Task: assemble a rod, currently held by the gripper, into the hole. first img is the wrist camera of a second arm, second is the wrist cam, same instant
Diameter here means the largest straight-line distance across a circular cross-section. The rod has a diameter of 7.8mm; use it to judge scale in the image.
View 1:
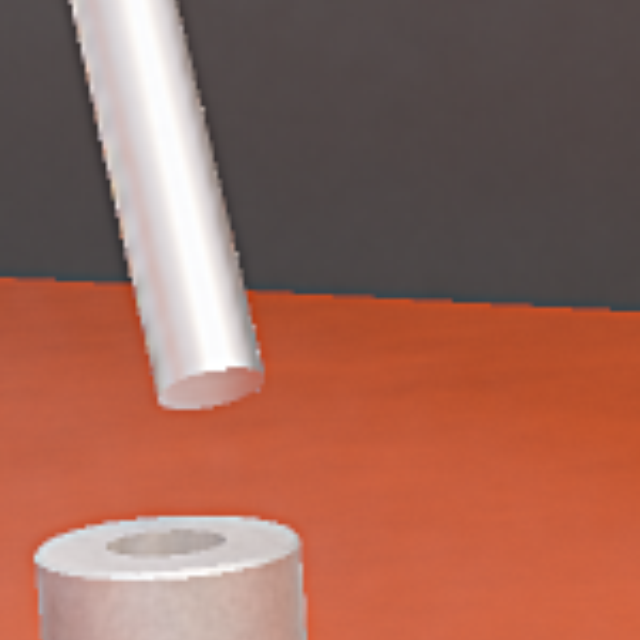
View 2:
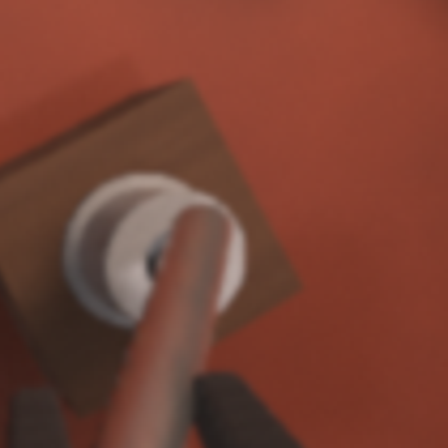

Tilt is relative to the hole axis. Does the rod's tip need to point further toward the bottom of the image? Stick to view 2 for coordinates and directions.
Yes
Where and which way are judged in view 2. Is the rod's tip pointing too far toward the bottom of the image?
No
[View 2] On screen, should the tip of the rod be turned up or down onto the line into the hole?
down
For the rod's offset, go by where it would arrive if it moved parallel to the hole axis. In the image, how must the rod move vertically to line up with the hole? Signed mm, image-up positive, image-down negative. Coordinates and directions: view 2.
-4.5 mm
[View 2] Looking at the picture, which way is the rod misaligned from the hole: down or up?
Up
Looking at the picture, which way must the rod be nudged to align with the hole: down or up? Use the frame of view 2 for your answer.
Down
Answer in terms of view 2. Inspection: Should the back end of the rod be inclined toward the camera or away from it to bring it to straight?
The back end should be inclined 15° away from the camera.
